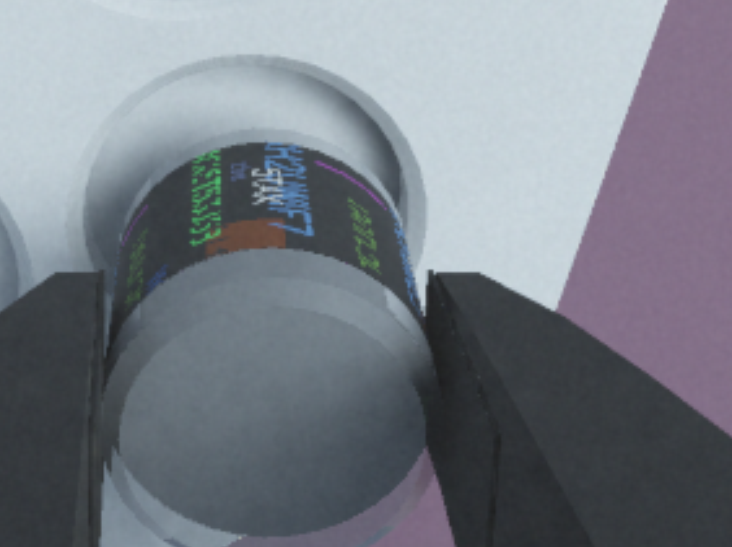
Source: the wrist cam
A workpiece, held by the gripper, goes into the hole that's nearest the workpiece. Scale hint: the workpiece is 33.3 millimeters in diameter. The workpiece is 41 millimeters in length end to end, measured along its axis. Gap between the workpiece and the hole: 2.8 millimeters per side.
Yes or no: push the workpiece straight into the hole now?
Yes. It's lined up and straight, so slide it straight in.
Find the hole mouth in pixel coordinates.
(246, 225)
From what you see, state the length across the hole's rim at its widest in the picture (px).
327
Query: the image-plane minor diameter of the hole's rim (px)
294
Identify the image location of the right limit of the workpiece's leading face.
(386, 242)
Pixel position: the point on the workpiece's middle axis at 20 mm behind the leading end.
(265, 336)
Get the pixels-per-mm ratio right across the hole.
8.4
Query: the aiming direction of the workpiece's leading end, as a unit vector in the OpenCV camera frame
[0.04, -0.43, 0.90]
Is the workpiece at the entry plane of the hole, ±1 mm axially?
No
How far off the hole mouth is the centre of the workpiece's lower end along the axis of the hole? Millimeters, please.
5.0 mm
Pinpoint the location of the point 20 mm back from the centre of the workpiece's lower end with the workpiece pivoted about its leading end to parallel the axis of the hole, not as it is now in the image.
(270, 336)
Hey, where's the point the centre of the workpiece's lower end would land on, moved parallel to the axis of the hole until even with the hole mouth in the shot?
(259, 236)
